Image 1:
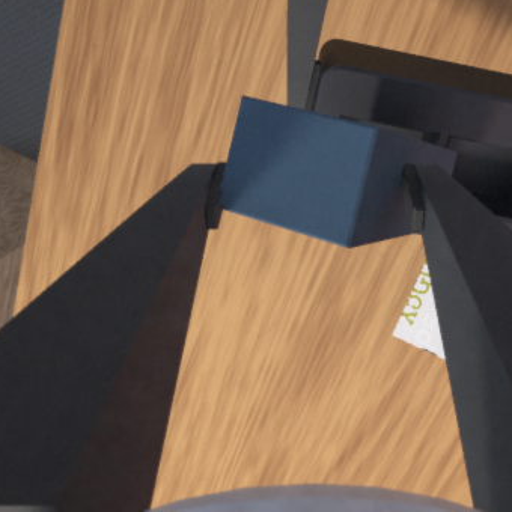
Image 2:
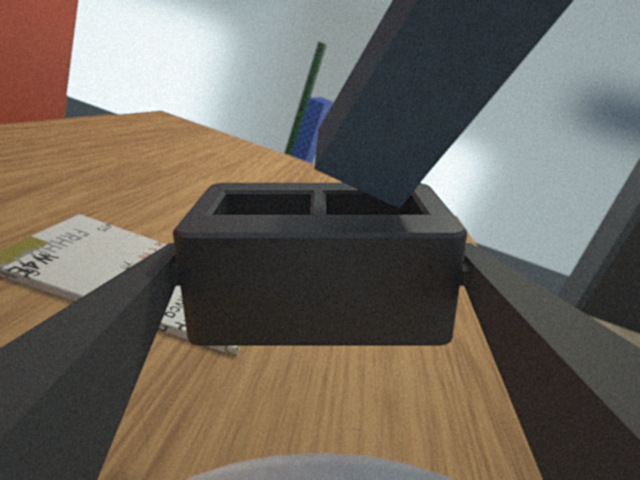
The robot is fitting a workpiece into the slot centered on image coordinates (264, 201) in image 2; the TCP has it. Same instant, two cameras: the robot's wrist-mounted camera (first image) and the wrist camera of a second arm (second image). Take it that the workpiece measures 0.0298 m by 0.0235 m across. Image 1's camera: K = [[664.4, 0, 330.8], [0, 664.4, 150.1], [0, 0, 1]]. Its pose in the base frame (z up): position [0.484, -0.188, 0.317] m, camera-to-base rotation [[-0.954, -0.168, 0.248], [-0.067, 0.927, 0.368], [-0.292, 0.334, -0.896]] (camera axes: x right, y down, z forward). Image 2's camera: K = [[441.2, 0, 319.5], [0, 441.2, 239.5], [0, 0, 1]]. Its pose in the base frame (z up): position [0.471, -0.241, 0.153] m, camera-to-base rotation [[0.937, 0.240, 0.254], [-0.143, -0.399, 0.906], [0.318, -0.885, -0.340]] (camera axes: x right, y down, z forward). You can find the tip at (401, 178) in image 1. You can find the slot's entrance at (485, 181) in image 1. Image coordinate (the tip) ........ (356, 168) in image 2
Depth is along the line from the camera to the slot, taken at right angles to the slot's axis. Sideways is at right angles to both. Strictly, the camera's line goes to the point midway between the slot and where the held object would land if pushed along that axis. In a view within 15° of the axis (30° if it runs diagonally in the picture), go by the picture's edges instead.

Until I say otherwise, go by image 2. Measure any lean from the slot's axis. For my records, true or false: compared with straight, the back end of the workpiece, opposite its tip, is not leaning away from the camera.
True
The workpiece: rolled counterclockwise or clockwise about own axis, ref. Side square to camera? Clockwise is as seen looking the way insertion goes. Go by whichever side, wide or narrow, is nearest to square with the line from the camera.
counterclockwise
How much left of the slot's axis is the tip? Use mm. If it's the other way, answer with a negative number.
-30.2
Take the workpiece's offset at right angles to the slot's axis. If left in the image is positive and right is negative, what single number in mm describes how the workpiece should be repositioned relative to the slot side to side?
+30.2 mm
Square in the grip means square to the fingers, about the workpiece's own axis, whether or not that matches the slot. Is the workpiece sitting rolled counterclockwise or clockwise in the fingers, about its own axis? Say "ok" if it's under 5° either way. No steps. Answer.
clockwise
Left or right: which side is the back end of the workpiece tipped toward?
Right
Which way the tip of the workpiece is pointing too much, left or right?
It points too much to the left.
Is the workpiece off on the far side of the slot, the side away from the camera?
No
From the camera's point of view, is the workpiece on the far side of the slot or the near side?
The near side
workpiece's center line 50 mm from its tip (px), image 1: (347, 173)
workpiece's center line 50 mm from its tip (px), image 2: (458, 21)
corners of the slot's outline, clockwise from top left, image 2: (225, 190), (311, 190), (310, 213), (209, 213)
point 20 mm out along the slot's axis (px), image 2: (261, 140)
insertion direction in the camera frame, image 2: [0.00, 0.92, 0.39]
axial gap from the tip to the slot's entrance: 11.1 mm
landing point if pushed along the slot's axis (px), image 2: (355, 201)
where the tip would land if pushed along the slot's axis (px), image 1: (397, 163)
